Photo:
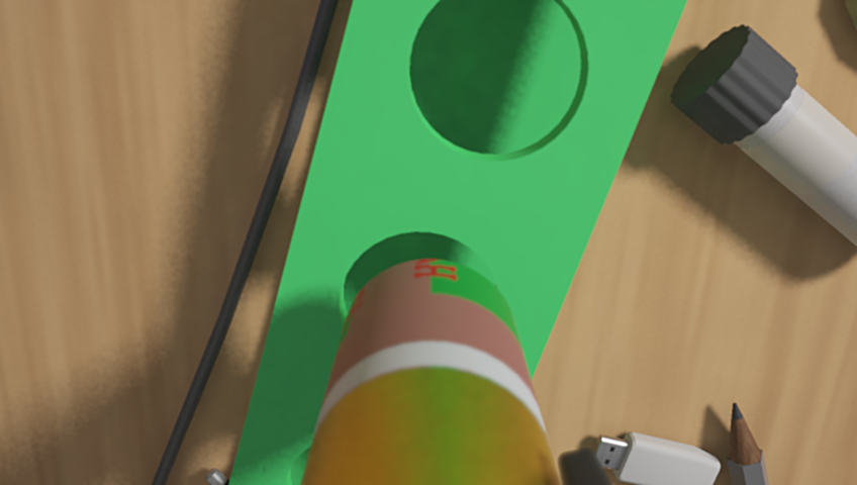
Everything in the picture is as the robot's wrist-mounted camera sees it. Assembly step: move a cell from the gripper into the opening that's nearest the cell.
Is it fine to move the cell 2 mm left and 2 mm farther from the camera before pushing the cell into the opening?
Yes. It's already straight, so go ahead.
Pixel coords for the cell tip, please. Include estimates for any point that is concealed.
(429, 338)
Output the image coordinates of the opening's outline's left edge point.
(339, 306)
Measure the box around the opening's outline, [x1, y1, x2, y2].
[340, 231, 499, 377]
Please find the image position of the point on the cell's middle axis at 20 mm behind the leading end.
(430, 414)
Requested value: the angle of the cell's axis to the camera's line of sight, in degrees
27.1
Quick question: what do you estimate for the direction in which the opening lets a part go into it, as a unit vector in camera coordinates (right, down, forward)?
[0.00, -0.32, 0.95]
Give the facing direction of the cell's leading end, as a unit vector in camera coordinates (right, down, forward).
[0.00, -0.32, 0.95]
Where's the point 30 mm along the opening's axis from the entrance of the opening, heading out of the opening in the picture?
(416, 402)
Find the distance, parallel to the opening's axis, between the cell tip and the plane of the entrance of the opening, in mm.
16 mm
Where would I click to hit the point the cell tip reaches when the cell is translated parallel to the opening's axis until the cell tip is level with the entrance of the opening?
(429, 295)
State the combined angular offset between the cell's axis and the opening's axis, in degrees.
0.0
